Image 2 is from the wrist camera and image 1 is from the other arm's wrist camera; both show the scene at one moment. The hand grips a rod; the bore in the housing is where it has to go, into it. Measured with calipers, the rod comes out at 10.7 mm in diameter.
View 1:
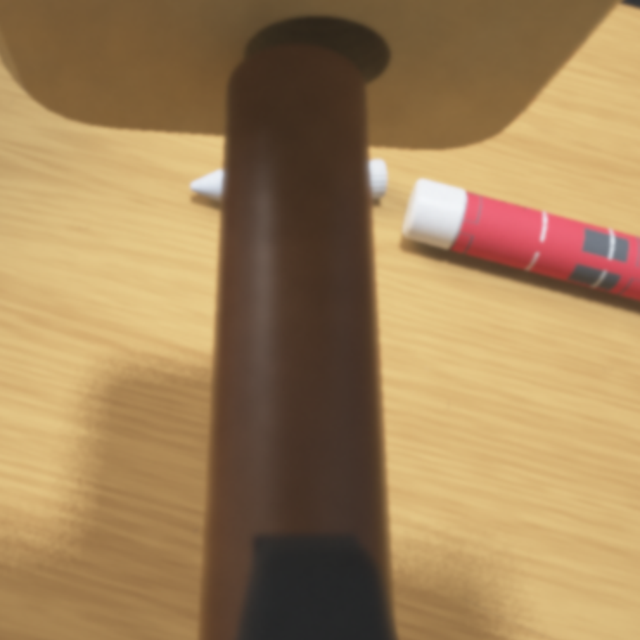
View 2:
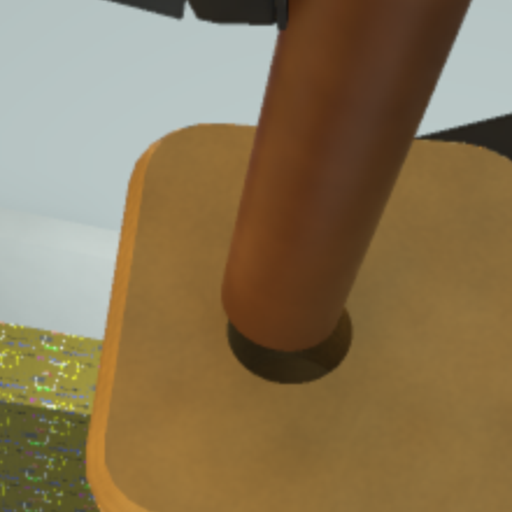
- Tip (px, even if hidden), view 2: (278, 308)
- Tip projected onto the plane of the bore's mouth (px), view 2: (278, 315)
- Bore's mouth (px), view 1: (317, 58)
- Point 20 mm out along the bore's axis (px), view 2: (291, 176)
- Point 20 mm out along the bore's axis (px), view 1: (314, 312)
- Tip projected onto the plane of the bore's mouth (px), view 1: (296, 64)
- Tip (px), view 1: (296, 78)
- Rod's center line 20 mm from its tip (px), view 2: (327, 154)
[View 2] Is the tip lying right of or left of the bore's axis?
Left
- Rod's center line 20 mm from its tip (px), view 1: (296, 314)
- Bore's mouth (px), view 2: (290, 330)
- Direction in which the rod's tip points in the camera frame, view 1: [-0.01, -0.89, 0.46]
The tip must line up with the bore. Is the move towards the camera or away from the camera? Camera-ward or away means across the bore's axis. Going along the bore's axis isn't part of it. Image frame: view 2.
Towards
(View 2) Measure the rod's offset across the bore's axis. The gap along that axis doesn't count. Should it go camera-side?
Yes.
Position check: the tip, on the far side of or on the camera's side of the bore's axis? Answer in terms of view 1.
Far side
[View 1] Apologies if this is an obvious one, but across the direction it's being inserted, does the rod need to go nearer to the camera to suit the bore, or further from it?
nearer
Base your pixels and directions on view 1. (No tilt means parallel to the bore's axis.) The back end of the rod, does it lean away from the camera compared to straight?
No
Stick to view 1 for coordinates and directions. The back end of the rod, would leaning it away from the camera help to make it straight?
Yes
